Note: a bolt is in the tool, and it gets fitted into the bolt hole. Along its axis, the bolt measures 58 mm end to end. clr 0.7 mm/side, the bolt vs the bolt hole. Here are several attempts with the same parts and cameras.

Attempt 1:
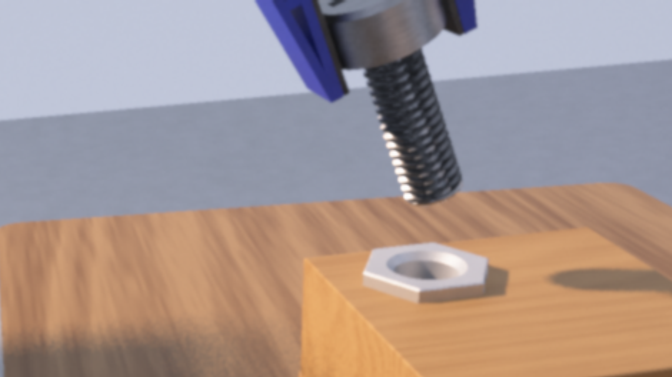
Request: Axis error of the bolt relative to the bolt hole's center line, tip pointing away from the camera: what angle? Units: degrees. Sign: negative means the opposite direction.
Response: 10
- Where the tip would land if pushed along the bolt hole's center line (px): (429, 267)

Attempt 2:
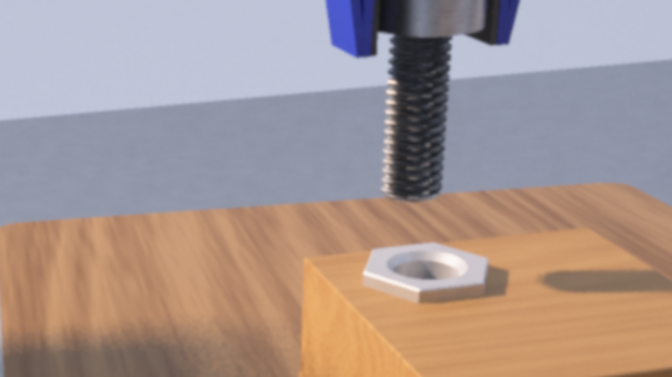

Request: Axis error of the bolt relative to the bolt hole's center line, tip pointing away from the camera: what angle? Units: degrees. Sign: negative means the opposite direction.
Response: 0
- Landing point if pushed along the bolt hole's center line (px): (406, 269)

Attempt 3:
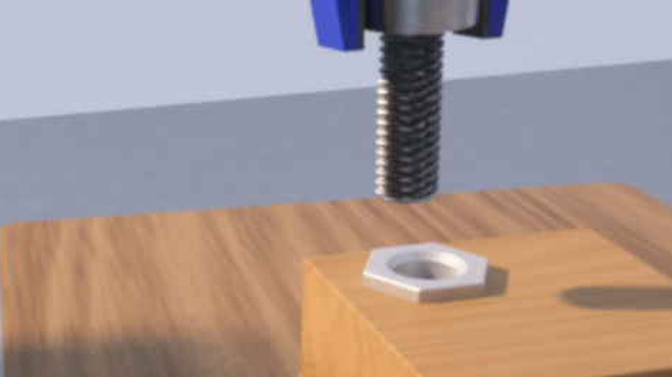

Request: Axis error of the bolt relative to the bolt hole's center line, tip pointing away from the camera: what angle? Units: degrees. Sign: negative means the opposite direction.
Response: 1
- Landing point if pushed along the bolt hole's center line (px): (401, 285)

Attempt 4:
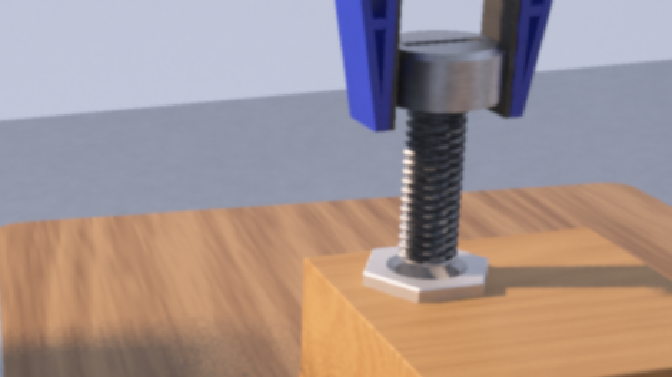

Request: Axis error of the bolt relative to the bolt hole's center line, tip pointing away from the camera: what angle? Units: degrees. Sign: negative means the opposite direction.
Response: 0
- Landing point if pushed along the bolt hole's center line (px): (426, 265)

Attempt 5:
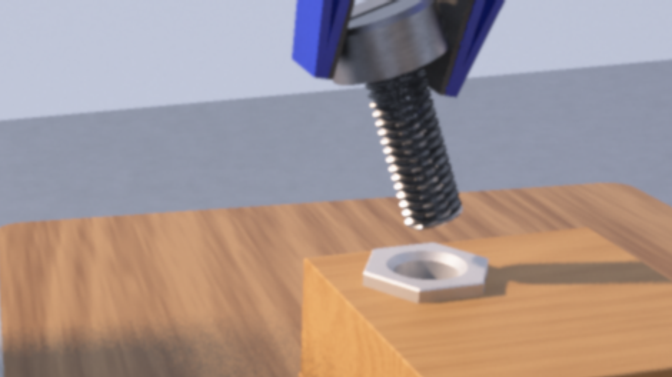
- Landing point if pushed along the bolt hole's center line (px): (431, 262)

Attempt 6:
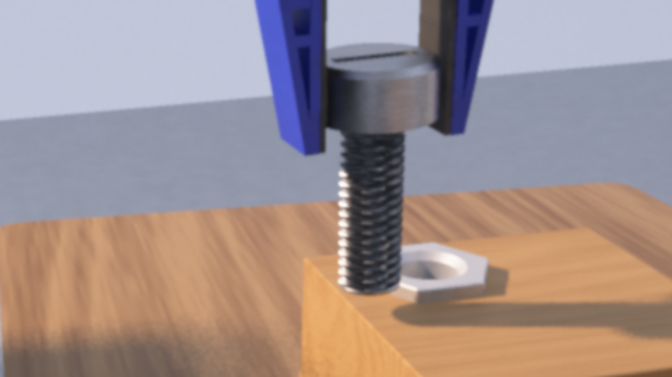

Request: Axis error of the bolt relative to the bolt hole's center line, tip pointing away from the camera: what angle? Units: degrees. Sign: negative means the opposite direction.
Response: 1
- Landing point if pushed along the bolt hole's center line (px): (368, 300)

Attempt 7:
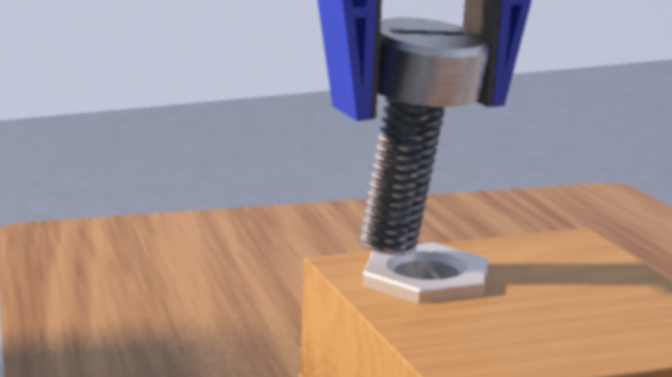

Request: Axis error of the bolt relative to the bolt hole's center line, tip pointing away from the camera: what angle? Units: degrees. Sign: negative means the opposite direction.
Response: 2
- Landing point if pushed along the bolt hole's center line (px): (386, 261)

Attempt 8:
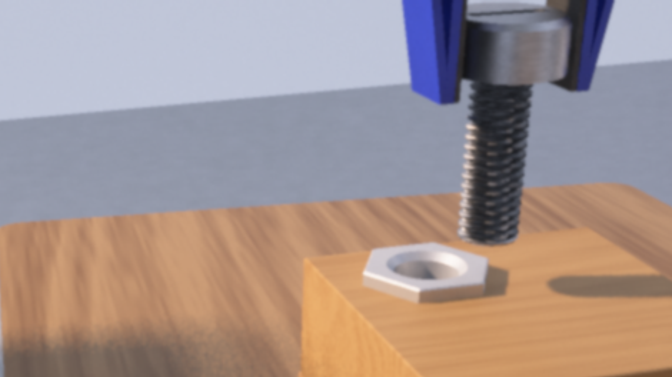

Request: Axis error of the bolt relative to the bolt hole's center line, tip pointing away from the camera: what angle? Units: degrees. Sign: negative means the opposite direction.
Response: 0
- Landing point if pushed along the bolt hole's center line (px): (484, 273)
